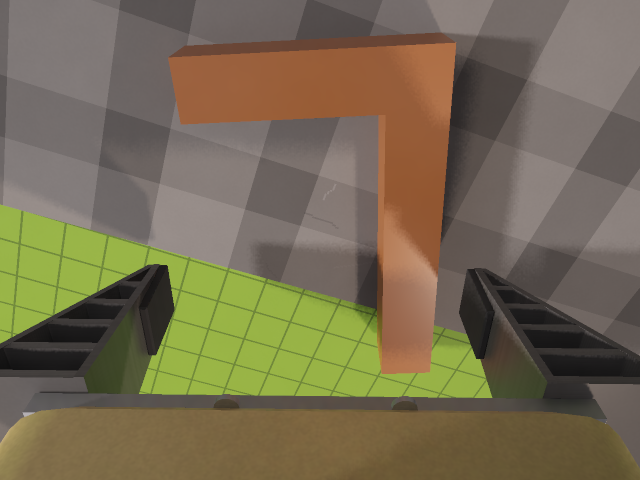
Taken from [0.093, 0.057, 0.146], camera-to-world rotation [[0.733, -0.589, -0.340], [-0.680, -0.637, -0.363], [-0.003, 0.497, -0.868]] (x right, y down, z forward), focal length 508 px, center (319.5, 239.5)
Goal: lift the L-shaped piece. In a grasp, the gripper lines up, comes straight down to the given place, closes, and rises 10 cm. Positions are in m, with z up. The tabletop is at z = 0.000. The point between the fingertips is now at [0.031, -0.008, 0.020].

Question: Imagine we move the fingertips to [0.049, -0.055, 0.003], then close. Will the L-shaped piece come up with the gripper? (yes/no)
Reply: yes

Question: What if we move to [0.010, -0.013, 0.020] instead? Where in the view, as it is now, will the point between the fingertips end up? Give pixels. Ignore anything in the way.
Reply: [280, 337]

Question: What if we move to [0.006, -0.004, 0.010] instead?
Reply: [254, 306]
